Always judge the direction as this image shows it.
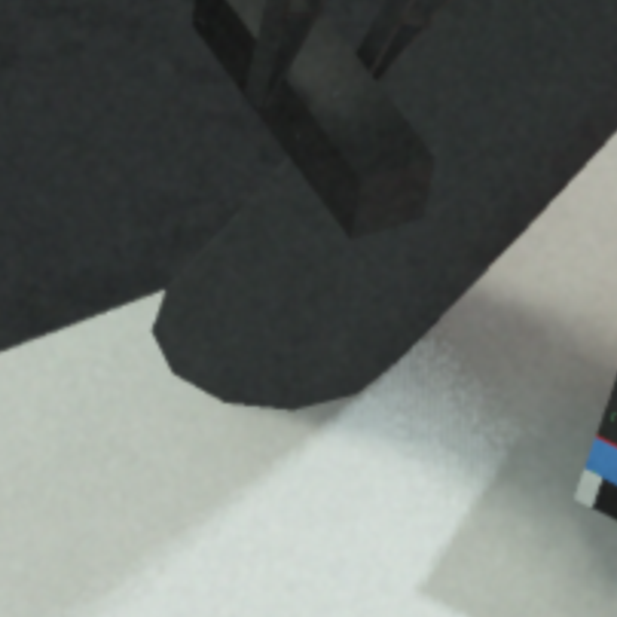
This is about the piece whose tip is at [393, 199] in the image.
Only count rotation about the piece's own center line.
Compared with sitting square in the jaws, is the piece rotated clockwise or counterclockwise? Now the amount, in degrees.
21° counterclockwise

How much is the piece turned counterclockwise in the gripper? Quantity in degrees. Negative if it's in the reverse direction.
+21
